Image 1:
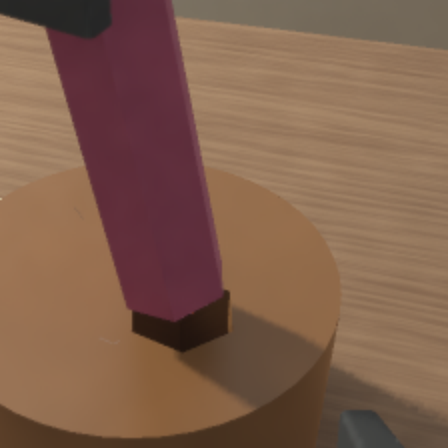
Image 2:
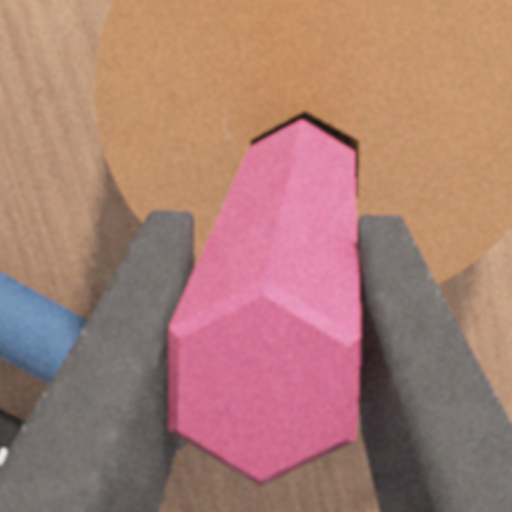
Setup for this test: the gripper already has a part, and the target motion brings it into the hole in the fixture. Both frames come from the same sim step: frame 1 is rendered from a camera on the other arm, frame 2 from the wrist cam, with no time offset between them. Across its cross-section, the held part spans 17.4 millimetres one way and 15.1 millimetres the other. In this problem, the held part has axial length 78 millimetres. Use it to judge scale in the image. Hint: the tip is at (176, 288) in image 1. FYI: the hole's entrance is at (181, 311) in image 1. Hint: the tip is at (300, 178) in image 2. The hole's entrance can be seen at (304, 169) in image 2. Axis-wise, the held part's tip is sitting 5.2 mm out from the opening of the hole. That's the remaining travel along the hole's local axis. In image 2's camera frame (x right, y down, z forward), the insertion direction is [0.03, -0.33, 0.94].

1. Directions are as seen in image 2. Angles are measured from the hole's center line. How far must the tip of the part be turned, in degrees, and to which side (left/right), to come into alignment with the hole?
3 degrees, left
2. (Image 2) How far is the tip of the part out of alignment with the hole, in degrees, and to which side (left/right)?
3 degrees, right
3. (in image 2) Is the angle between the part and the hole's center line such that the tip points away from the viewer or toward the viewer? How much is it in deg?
Away, 11 degrees
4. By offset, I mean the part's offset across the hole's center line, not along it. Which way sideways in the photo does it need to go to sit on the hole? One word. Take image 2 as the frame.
right
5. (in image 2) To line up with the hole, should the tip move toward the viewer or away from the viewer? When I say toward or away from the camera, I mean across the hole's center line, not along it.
Away
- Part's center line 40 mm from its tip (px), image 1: (120, 58)
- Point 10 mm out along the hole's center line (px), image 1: (182, 265)
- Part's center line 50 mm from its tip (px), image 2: (281, 282)
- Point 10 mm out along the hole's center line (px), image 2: (305, 196)
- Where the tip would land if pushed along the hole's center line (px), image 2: (300, 165)
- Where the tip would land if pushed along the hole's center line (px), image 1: (175, 312)
